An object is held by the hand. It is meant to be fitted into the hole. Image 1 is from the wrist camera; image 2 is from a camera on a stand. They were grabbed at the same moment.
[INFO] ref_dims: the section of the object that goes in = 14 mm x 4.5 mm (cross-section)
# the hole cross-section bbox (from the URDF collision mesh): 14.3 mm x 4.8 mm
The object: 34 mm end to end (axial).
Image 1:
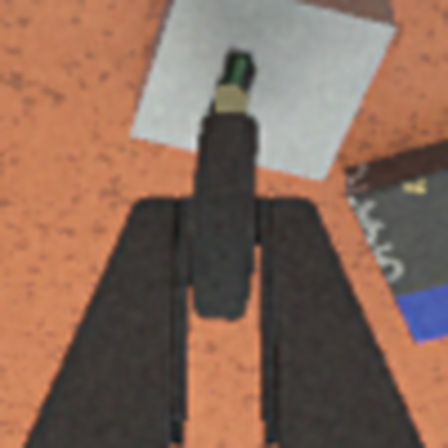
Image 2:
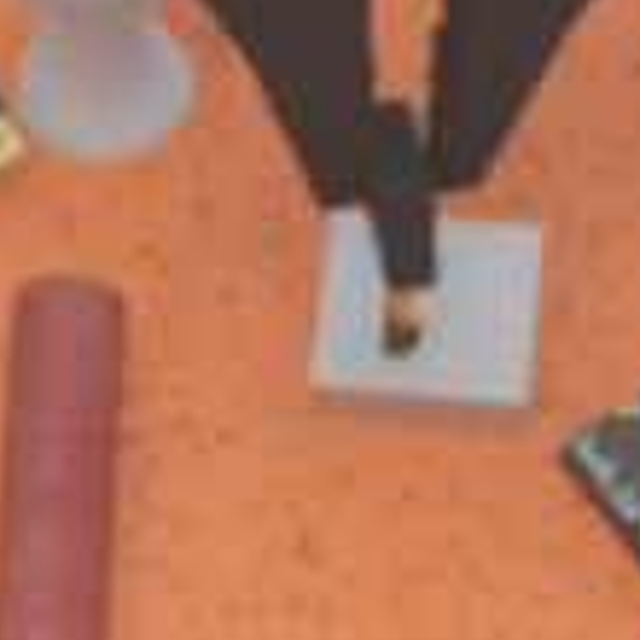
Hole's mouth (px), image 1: (232, 90)
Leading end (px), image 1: (232, 124)
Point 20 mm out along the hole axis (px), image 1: (231, 179)
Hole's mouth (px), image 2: (404, 316)
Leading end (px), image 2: (405, 287)
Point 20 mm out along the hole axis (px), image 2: (406, 239)
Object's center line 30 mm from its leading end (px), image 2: (396, 154)
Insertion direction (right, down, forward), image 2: [0.07, 0.51, 0.86]
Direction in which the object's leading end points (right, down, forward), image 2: [0.11, 0.58, 0.81]
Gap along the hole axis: 7.8 mm
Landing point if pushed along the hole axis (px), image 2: (404, 317)
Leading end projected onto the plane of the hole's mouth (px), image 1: (232, 91)
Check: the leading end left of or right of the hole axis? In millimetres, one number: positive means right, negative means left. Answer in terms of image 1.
0.0
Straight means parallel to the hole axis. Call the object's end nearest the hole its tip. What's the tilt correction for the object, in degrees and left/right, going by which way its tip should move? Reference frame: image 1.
2.0° left
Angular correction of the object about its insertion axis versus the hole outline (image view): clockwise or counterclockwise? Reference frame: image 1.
clockwise
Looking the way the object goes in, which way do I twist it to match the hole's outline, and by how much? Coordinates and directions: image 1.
Clockwise, 16.7°
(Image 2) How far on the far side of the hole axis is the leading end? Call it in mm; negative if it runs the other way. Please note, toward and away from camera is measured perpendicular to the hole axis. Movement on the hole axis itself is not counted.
-0.2
